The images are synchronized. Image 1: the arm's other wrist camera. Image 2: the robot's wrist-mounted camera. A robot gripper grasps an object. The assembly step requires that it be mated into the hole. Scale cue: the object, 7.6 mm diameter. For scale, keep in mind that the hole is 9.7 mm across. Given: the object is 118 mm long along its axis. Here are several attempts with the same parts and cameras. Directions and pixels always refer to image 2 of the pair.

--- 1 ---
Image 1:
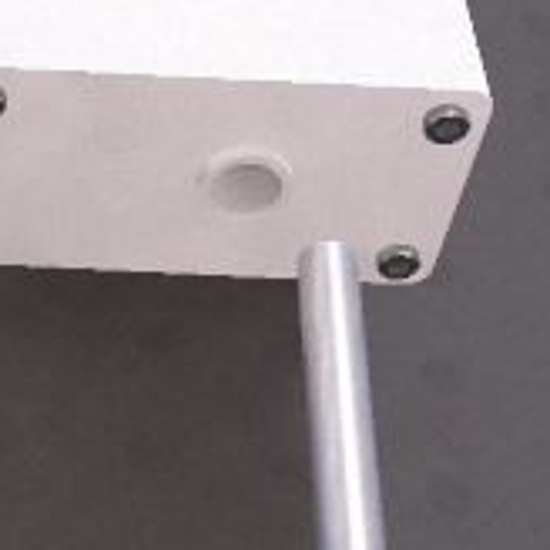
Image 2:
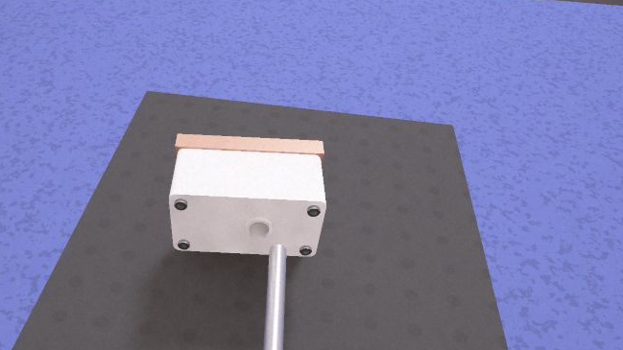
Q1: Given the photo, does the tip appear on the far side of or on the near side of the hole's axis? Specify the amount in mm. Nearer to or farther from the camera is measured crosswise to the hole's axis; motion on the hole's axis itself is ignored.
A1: Near side, 3 mm
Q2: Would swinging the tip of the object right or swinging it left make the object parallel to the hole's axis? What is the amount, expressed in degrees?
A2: Left, 3°

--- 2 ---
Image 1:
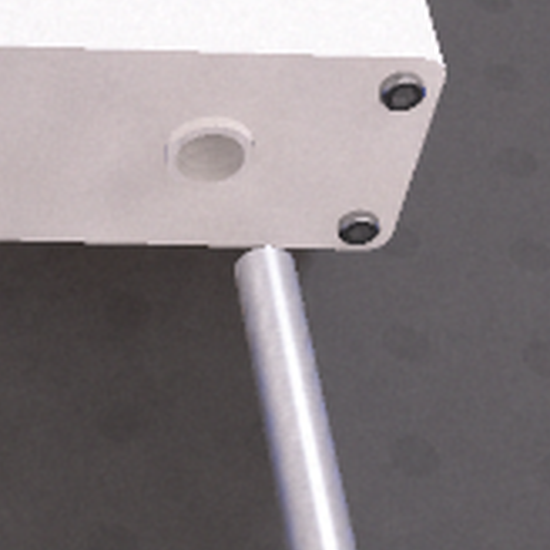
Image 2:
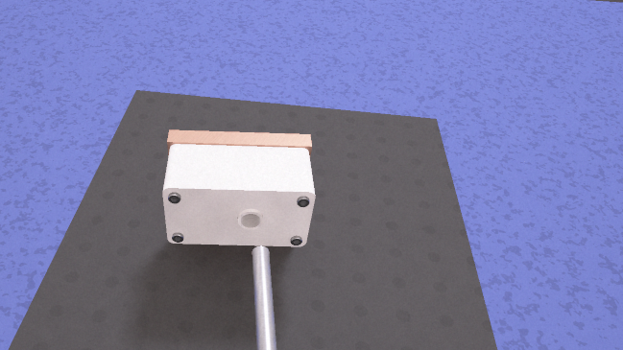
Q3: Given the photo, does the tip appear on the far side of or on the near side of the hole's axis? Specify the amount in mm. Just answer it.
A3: Near side, 4 mm
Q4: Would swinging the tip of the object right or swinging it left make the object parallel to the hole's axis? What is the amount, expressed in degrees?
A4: Right, 1°
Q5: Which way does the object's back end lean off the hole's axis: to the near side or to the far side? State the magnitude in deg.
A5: Near side, 1°

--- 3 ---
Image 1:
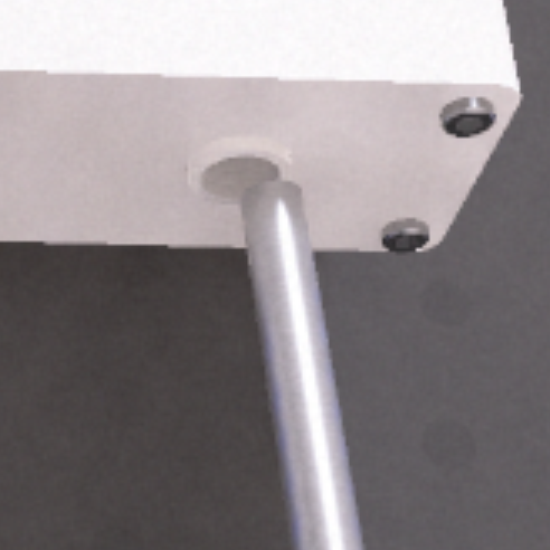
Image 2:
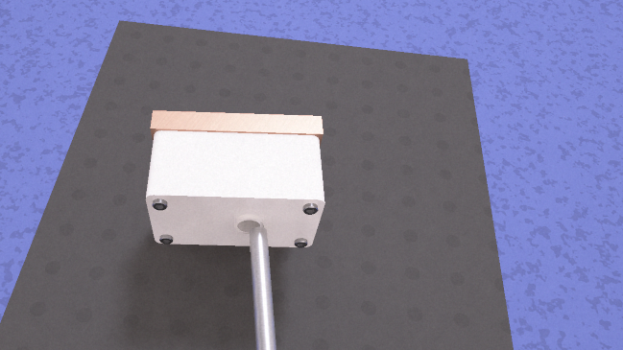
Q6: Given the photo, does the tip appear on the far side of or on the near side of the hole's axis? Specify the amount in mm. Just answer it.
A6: Far side, 2 mm
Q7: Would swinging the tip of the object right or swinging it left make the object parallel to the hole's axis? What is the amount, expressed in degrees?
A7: Right, 3°
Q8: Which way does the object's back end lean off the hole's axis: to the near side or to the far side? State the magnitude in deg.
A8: 0°
